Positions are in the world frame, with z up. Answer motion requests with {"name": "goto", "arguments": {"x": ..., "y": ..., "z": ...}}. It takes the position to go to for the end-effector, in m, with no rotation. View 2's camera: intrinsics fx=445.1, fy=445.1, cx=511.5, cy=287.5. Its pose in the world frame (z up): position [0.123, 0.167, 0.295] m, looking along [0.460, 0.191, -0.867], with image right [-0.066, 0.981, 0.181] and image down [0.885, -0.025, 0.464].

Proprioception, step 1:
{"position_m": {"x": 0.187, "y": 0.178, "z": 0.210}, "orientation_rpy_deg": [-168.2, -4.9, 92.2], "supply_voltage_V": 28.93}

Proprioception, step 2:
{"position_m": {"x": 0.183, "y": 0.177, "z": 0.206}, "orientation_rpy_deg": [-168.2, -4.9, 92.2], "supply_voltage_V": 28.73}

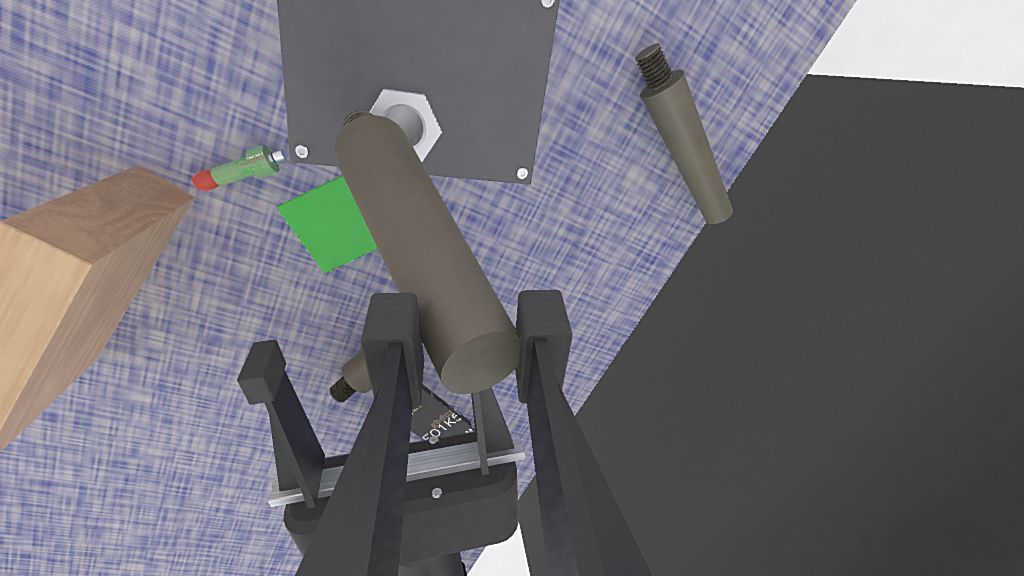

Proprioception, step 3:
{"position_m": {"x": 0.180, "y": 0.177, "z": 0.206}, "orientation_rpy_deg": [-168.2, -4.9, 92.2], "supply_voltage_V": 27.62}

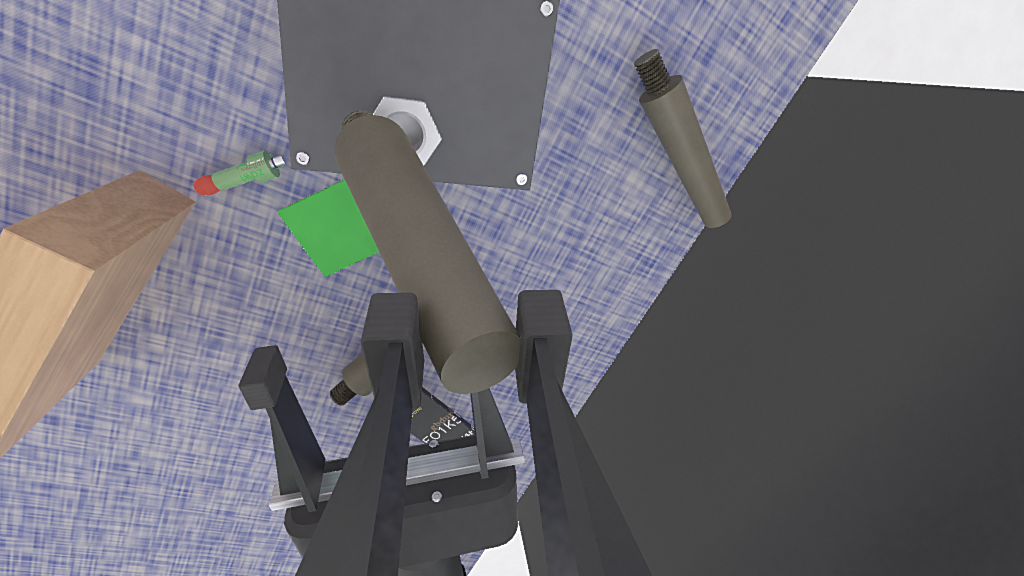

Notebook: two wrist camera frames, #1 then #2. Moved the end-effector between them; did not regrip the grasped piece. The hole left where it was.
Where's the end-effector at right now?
{"x": 0.180, "y": 0.177, "z": 0.206}
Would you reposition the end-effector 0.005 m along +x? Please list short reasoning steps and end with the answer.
Now at {"x": 0.180, "y": 0.177, "z": 0.206}
Move by {"x": 0.005, "y": 0.000, "z": 0.000}
x: 0.180 + 0.005 = 0.185
y: 0.177 + 0.000 = 0.177
z: 0.206 + 0.000 = 0.206
=> {"name": "goto", "arguments": {"x": 0.185, "y": 0.177, "z": 0.206}}
